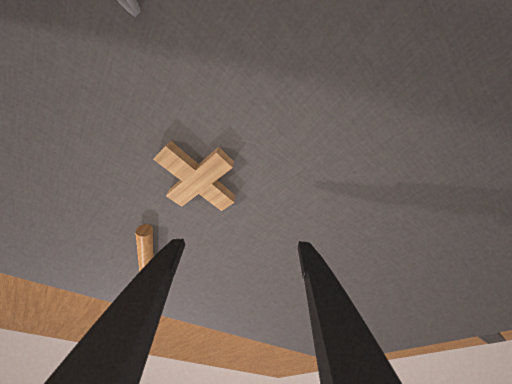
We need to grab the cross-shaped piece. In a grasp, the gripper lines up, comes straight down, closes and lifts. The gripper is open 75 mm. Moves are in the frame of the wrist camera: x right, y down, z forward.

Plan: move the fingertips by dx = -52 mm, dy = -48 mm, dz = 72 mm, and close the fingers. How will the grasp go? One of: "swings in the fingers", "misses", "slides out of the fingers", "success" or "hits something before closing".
success
